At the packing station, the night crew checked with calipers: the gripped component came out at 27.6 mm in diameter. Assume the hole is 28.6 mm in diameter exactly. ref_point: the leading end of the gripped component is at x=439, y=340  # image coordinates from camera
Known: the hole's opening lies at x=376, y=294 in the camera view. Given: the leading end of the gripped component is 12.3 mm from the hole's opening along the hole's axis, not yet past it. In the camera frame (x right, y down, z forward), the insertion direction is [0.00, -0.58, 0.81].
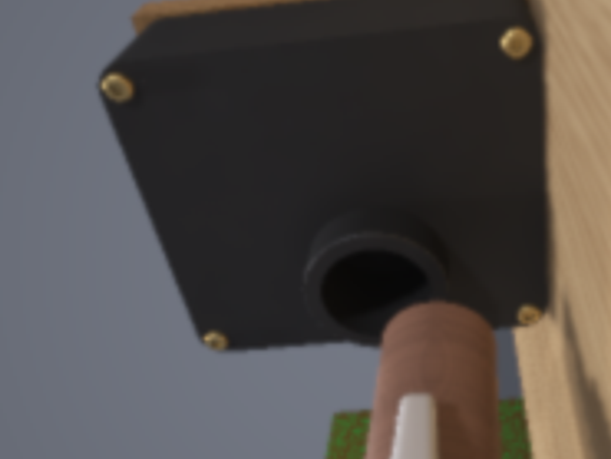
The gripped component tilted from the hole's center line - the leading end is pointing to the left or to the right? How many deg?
3 degrees right
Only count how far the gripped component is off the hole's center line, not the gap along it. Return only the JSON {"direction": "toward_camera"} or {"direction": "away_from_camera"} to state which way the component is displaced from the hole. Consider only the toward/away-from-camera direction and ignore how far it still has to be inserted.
{"direction": "away_from_camera"}
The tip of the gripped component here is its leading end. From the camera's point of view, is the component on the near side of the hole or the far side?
The far side.
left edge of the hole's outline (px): x=320, y=292
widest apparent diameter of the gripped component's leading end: 96 px
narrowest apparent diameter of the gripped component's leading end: 70 px
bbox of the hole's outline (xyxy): [320, 249, 432, 336]
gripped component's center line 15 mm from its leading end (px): x=437, y=385
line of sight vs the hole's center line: 39 degrees
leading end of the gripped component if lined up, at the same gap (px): x=373, y=326
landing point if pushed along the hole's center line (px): x=439, y=307
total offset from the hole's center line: 16.5 mm
